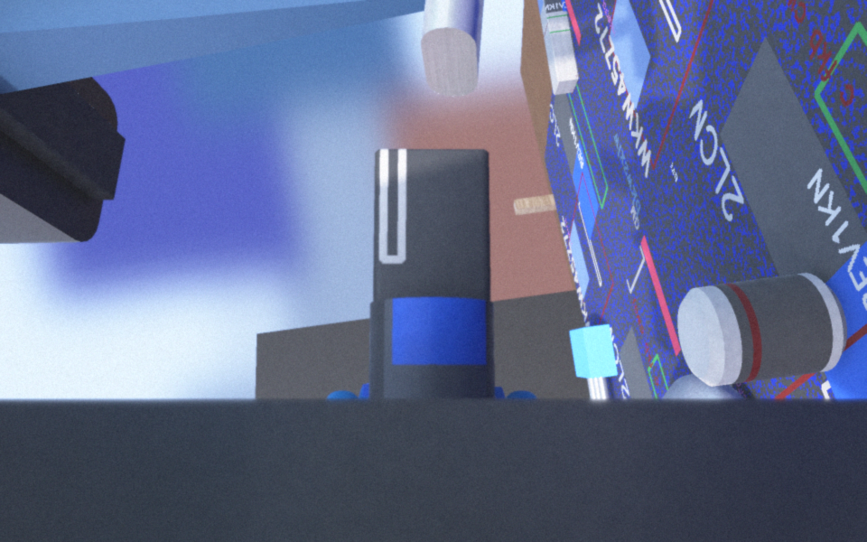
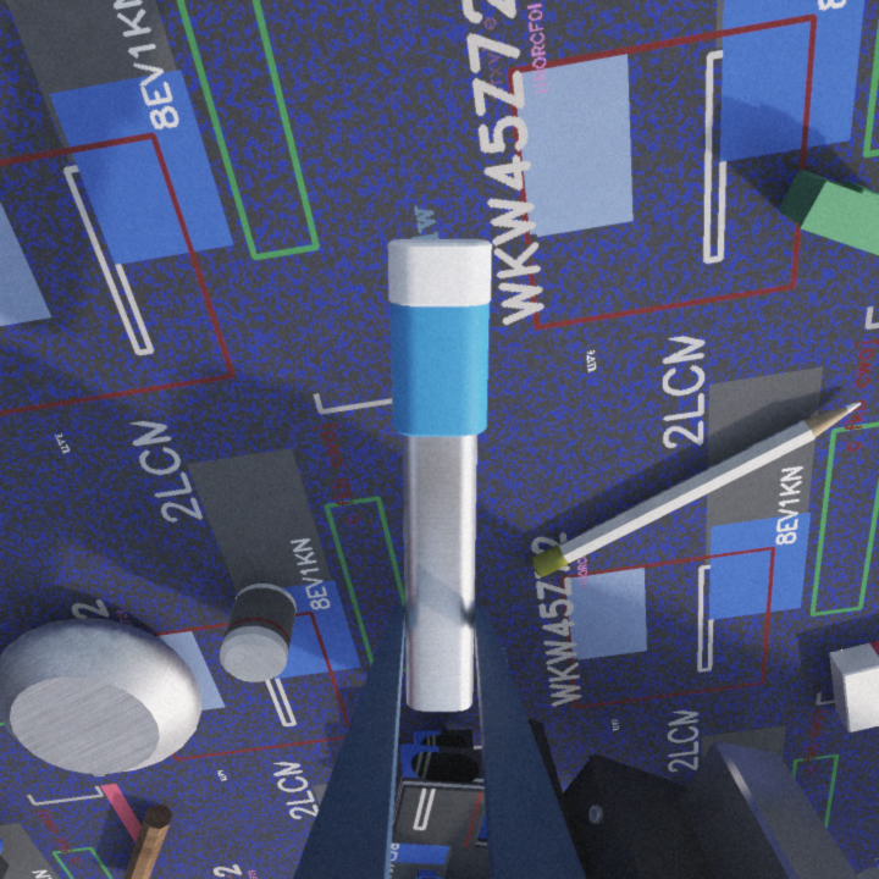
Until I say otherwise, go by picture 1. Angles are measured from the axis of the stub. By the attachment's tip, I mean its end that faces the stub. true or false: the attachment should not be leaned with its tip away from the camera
false
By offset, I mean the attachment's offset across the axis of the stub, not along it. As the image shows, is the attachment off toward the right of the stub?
No
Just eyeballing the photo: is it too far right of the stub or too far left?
It's too far left.
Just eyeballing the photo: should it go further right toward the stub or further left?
It should go further right.
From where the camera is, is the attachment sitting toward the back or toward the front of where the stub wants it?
front
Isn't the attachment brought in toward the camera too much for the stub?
Yes
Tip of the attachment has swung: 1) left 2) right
1
